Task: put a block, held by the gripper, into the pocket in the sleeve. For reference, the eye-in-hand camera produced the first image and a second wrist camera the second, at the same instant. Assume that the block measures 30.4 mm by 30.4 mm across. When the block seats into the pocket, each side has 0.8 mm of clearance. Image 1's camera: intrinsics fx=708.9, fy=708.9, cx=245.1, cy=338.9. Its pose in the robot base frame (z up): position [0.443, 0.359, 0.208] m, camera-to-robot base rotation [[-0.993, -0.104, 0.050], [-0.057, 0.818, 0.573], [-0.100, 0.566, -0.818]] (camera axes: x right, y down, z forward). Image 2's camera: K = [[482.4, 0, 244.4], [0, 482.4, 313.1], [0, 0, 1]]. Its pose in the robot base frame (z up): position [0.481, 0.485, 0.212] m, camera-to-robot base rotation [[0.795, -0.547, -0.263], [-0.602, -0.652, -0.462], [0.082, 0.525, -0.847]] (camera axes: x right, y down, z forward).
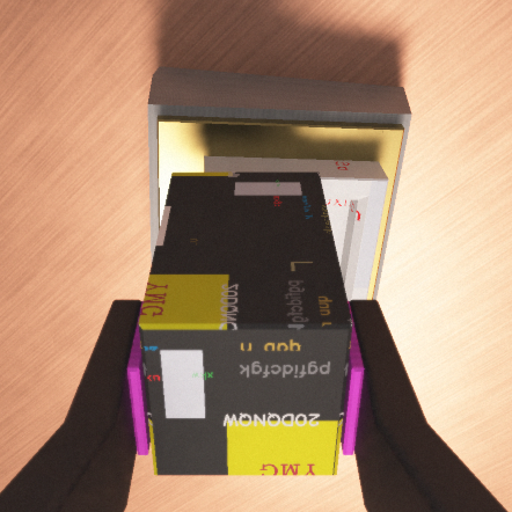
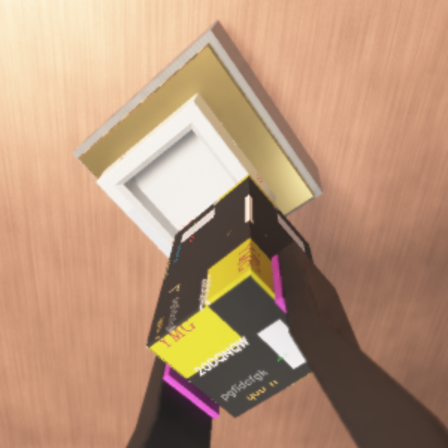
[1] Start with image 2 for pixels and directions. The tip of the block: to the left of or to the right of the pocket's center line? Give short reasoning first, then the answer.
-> Leading end at (242, 238), pocket at (186, 196)
Gap along the axis ≈ 20.4 mm
Pushed straight in, it lands at (245, 210)
Its miss has a component of 60.9 px to the right
Scale that way ≈ 2.86 px/mm
Offset = 60.9 / 2.86 = 21.3 mm
So: Right

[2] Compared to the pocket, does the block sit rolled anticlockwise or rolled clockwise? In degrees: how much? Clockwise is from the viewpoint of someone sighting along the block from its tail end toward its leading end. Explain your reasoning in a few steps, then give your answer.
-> Across its leading end, its midline runs from (209, 264) to (278, 211)
Matched to the pocket, that would run from (207, 262) to (280, 213)
So it's rolled about 3° anticlockwise
So: 3 deg anticlockwise

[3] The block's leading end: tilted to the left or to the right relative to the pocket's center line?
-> Left

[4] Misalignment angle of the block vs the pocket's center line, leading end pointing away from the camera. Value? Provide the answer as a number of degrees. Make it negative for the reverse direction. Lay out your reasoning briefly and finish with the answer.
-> If it were straight, the block would be seen about 29° from end-on
It's seen about 26° from end-on
Its tail end leans 29 - 26 = 3° nearer to the camera, so its leading end points further from the camera
So: 3
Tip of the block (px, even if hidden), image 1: (245, 236)
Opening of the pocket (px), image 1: (289, 259)
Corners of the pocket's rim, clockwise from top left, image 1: (230, 199), (359, 203), (342, 312), (224, 310)
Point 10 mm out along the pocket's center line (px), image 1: (294, 278)
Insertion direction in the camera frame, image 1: [-0.06, -0.58, 0.82]
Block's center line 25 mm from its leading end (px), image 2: (242, 278)
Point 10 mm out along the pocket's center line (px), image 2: (182, 208)
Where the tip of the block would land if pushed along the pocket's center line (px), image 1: (240, 198)
